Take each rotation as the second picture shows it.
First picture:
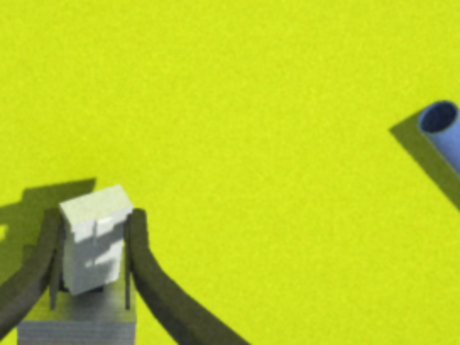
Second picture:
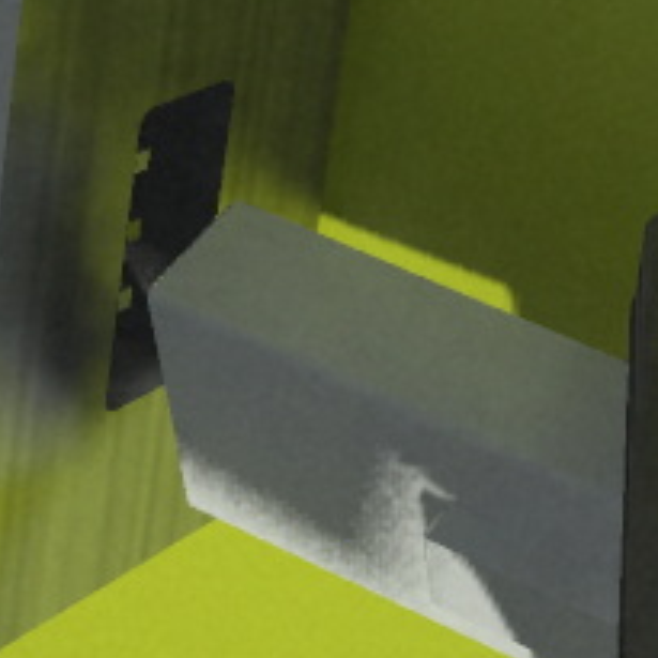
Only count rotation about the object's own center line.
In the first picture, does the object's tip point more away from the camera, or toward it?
Away

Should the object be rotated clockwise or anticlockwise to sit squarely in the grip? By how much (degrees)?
Clockwise, 26 degrees

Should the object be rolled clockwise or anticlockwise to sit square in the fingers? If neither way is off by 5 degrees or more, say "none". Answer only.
Clockwise
